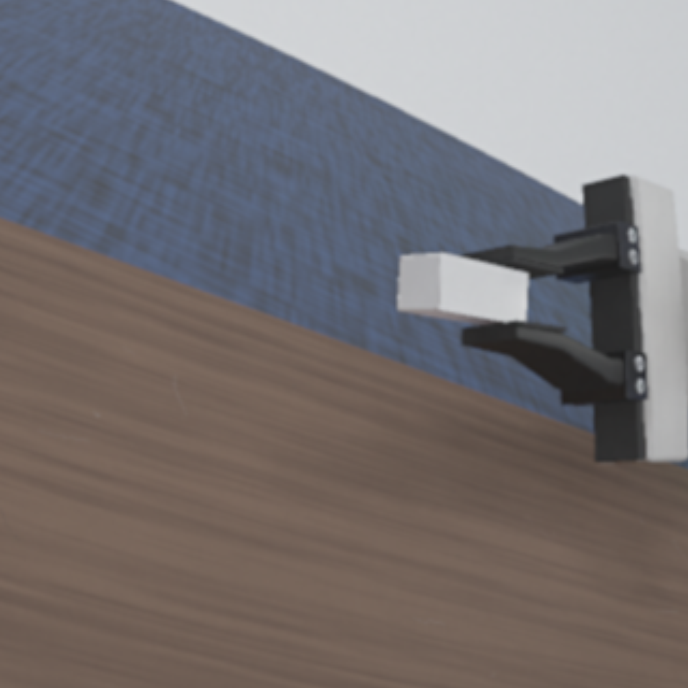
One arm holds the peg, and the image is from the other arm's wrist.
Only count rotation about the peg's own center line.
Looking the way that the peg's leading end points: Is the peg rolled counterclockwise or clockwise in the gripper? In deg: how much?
6 degrees counterclockwise
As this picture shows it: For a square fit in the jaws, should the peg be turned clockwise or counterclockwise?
counterclockwise
